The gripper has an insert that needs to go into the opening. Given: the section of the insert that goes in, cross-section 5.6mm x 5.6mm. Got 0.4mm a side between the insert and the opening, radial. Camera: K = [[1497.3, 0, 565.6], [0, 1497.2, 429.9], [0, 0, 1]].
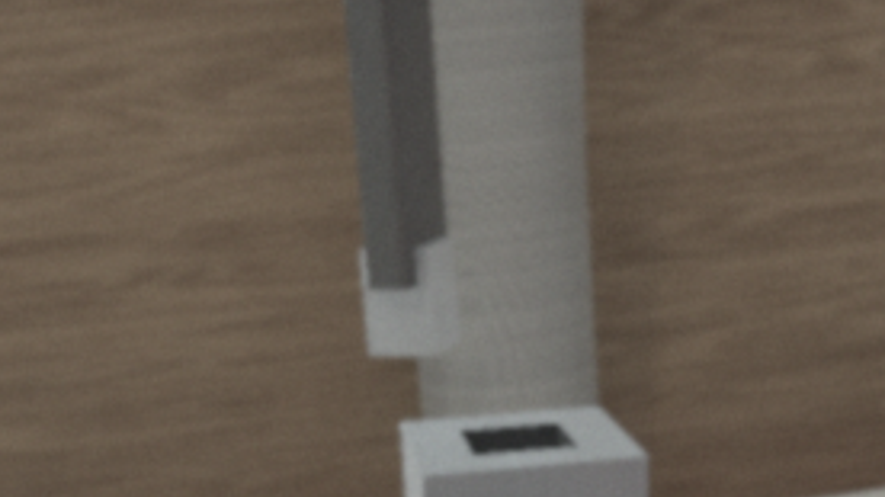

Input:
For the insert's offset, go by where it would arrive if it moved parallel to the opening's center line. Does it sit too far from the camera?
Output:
Yes.
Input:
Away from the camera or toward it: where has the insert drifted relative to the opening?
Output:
Away from it
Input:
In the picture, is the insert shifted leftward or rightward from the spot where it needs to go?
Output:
It's shifted leftward.
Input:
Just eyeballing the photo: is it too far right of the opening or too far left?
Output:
It's too far left.
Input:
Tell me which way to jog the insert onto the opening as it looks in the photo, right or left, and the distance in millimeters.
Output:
Right, 6.7 millimeters
